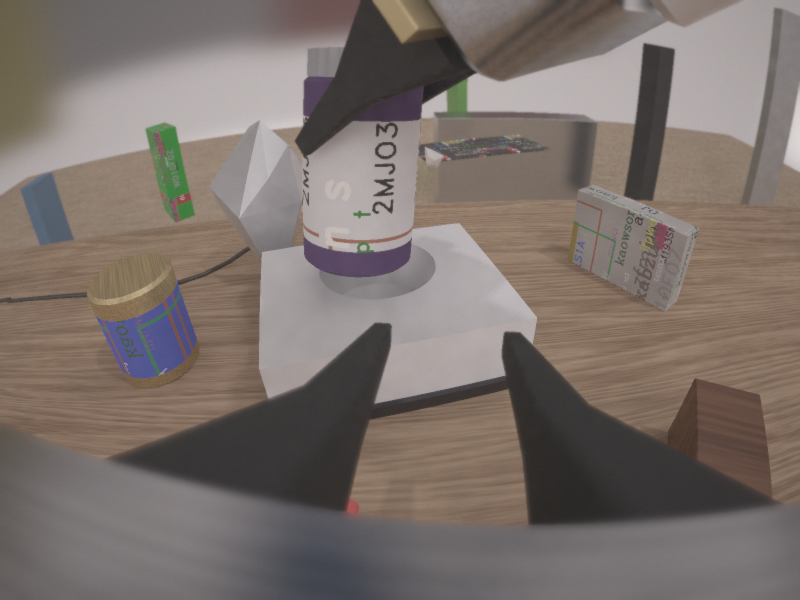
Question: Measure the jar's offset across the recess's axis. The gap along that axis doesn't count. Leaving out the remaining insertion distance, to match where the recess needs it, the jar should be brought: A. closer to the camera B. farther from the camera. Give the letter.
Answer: B
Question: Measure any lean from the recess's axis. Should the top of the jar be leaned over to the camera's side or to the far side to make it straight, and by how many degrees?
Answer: To the camera's side, 5 degrees.
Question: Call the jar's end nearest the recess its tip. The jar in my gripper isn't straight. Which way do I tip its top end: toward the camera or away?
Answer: Toward the camera.
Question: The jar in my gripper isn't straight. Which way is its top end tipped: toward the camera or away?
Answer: Away from the camera.
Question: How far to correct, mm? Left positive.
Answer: -9.7 mm
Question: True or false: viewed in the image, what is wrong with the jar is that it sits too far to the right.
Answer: False
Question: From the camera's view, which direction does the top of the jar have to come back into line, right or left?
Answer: Left
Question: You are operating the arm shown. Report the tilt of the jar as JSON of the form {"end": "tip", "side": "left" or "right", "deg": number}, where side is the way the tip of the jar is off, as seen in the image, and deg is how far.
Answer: {"end": "tip", "side": "left", "deg": 6}
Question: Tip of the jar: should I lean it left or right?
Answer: Right.
